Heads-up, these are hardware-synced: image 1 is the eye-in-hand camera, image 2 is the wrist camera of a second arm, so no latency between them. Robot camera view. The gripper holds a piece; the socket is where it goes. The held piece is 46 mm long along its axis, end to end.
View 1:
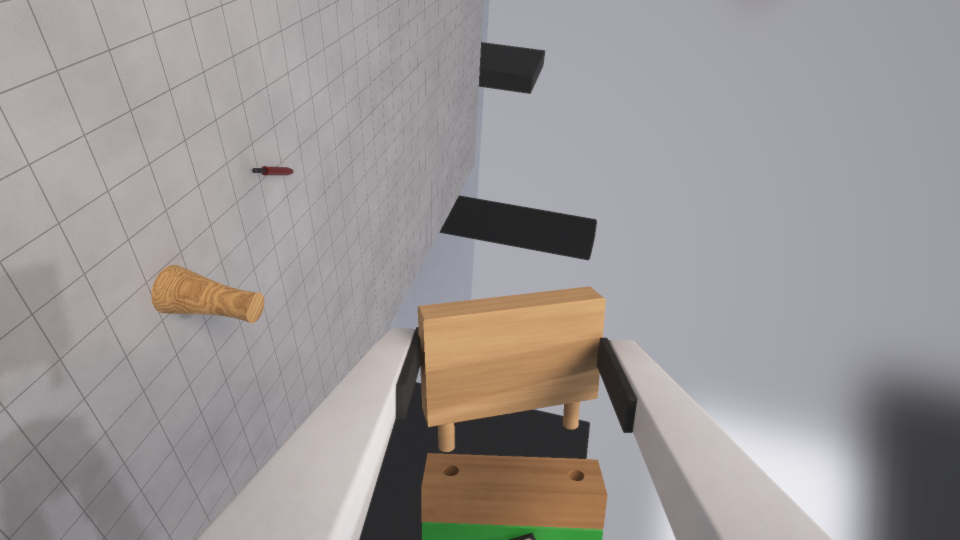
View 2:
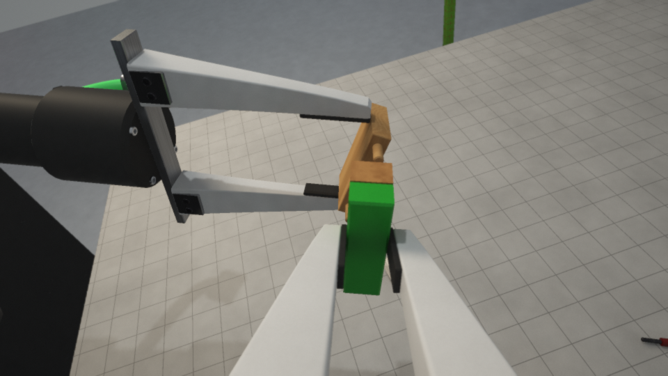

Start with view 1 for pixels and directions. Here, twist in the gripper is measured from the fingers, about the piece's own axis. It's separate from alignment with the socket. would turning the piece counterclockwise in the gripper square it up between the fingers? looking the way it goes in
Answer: no
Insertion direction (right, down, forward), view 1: [-0.02, 0.95, 0.31]
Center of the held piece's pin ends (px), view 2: (363, 193)

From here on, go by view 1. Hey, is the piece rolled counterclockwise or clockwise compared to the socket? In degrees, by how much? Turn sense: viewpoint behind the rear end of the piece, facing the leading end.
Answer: Counterclockwise, 17°

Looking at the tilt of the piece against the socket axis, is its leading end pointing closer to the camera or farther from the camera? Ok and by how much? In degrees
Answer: Farther, 2°

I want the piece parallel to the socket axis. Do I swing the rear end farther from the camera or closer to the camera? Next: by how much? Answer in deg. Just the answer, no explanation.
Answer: Farther, 2°
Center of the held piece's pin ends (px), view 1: (510, 436)
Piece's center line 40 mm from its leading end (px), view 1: (512, 321)
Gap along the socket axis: 14.9 mm

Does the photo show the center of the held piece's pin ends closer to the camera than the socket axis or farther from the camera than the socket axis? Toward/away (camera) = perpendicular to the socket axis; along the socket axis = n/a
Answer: Closer
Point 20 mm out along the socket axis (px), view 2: (367, 184)
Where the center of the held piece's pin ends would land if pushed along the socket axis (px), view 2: (362, 213)
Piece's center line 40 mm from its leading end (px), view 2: (361, 148)
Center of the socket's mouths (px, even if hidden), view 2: (366, 211)
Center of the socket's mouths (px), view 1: (513, 473)
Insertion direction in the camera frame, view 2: [-0.08, 0.64, -0.76]
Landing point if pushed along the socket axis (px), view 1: (508, 476)

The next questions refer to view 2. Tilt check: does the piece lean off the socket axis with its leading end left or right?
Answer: Right
